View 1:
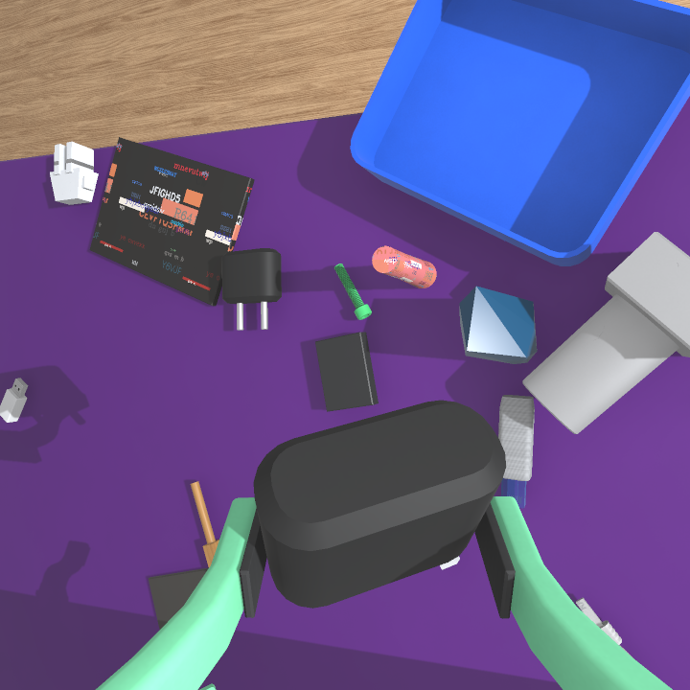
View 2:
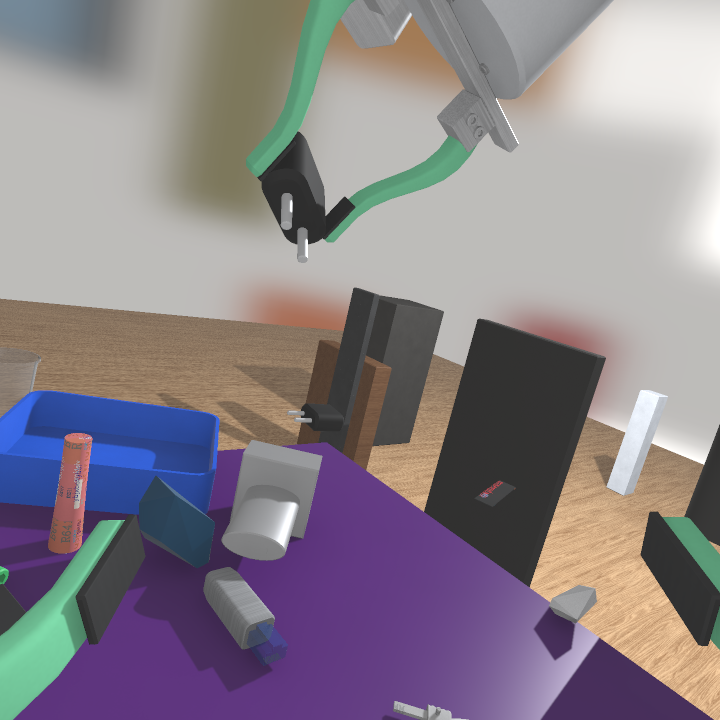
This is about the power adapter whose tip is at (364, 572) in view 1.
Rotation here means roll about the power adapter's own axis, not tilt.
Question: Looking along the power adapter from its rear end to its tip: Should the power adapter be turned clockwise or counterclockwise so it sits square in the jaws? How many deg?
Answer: 20° clockwise
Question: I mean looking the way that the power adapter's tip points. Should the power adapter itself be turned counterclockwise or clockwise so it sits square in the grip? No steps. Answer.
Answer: Clockwise
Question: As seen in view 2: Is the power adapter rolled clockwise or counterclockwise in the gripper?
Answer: Clockwise
